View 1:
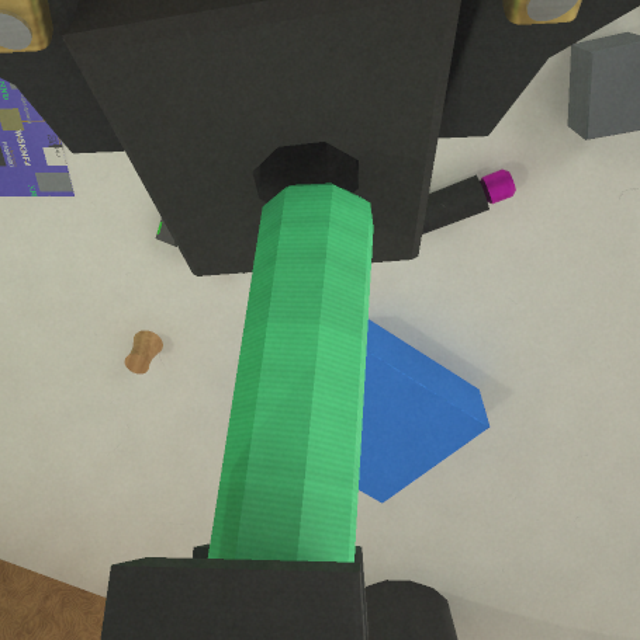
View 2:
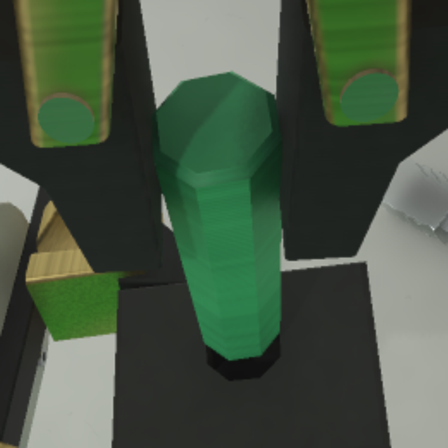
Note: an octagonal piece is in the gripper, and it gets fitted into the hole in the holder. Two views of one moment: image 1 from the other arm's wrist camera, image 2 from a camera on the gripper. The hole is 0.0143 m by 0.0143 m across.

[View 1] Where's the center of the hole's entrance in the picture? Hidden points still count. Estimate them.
(306, 180)
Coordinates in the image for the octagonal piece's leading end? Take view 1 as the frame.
(318, 210)
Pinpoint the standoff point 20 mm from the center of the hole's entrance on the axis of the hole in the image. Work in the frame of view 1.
(311, 307)
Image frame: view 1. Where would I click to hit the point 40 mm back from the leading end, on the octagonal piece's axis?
(284, 531)
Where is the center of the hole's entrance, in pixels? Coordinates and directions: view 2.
(242, 346)
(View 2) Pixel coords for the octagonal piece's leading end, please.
(240, 325)
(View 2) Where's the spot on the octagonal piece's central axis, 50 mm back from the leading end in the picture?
(216, 142)
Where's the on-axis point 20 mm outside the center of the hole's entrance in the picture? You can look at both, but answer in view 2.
(229, 286)
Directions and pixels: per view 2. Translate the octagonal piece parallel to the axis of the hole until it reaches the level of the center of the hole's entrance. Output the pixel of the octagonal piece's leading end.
(243, 339)
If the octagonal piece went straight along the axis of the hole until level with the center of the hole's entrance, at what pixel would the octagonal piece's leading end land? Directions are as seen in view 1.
(317, 180)
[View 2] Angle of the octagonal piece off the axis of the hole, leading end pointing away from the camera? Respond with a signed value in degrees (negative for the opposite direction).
8.1
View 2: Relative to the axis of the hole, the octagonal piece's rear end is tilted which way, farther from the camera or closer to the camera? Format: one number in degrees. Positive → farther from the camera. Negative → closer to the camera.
-8.1
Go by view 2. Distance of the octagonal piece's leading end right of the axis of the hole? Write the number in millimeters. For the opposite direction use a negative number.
0.4
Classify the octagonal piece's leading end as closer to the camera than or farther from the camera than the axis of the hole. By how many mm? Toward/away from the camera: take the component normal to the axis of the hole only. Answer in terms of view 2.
farther, 1.5 mm
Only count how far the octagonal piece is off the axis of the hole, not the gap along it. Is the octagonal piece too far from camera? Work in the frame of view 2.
Yes
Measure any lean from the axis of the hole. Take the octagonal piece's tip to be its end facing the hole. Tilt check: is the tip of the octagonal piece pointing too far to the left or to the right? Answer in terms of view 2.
left
